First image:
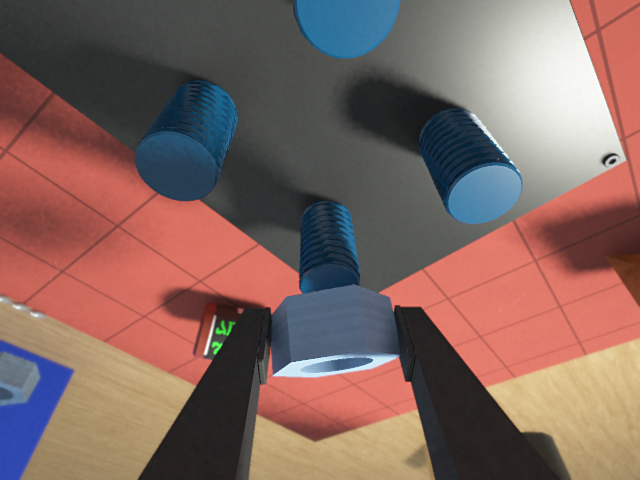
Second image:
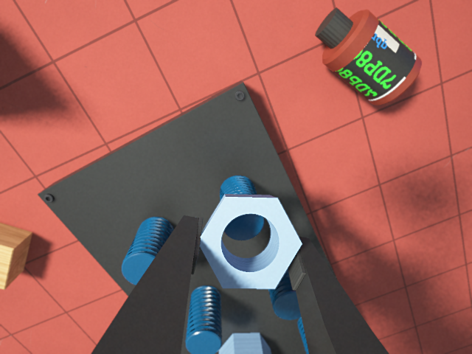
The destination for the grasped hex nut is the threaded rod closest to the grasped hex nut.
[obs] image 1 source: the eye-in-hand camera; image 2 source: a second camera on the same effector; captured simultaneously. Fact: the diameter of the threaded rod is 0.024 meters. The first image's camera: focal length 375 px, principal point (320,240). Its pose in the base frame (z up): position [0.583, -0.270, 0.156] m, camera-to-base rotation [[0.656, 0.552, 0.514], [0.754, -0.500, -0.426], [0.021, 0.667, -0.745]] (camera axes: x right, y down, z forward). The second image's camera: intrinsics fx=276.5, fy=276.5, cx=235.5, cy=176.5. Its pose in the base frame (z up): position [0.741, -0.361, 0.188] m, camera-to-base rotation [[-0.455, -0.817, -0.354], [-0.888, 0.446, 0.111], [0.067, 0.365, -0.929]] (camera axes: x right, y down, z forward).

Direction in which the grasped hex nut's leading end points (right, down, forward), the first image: [-0.12, -0.88, 0.46]
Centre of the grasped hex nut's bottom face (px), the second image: (246,233)
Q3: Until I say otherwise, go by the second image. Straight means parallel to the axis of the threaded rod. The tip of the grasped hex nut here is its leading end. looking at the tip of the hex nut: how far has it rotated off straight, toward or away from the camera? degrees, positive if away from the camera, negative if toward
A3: +21°
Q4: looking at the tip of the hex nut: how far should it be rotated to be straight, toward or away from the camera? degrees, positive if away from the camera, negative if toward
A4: -21°
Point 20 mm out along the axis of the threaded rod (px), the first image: (332,331)
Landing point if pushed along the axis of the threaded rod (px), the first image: (327,286)
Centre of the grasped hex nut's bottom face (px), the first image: (328,307)
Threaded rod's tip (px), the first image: (329,286)
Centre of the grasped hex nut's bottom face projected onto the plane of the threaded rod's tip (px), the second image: (244,223)
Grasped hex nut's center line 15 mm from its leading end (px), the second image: (249,240)
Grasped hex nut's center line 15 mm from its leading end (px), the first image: (334,349)
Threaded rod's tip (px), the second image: (242,222)
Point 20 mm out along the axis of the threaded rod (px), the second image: (246,245)
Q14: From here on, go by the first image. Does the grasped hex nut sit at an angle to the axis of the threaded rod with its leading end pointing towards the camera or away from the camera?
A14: Towards
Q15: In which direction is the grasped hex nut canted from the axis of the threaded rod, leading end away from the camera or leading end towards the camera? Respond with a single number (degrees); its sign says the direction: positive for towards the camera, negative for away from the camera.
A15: 21
